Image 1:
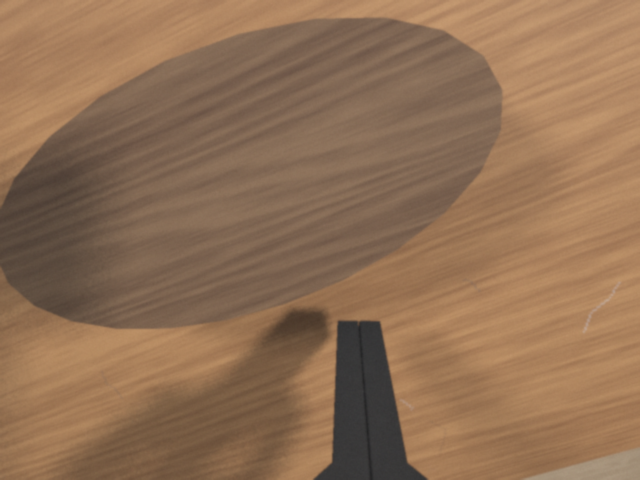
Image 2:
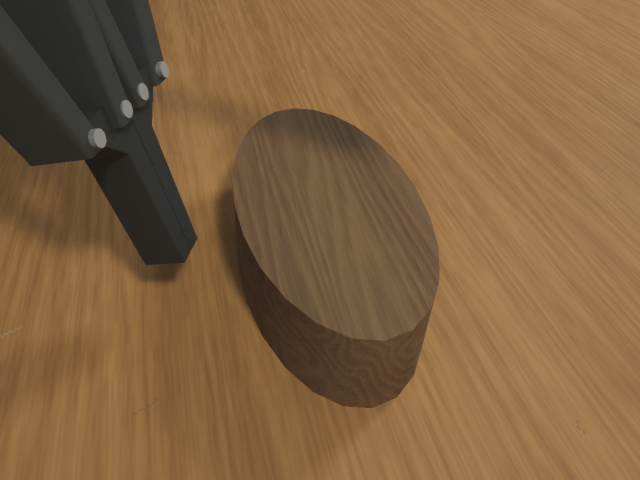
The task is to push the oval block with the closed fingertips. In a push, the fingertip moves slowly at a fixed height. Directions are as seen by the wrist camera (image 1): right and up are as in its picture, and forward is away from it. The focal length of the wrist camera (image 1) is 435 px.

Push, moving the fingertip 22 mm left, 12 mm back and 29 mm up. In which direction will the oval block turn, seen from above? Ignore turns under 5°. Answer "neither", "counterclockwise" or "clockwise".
neither
